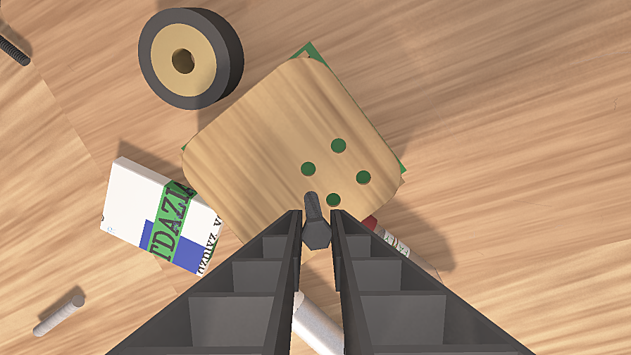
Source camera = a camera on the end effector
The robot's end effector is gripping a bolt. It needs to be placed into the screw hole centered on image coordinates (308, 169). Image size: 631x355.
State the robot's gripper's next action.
Swing the bolt's tail end 3 degrees left, pivoting on its tip. Shift the bolt 1.5 mm left and 6.7 mm up in the image. Then guide it straight in.
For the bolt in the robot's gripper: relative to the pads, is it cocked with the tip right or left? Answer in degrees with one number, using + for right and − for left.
-3
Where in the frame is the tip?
x=311, y=197
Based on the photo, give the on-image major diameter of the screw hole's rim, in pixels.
15
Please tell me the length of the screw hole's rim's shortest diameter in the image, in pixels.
15
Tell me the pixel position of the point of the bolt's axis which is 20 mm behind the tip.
x=313, y=214
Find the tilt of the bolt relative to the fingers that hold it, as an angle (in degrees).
3
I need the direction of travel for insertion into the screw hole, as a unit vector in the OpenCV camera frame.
[0.00, -0.24, 0.97]
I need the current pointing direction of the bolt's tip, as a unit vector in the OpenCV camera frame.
[-0.06, -0.24, 0.97]
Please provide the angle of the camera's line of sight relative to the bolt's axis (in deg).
17
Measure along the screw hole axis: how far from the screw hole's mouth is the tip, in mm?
Unclear from nearly end-on: probably 20 to 40 mm. A look from the side would help.
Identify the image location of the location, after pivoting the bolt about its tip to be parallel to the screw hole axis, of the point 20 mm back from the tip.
x=310, y=214
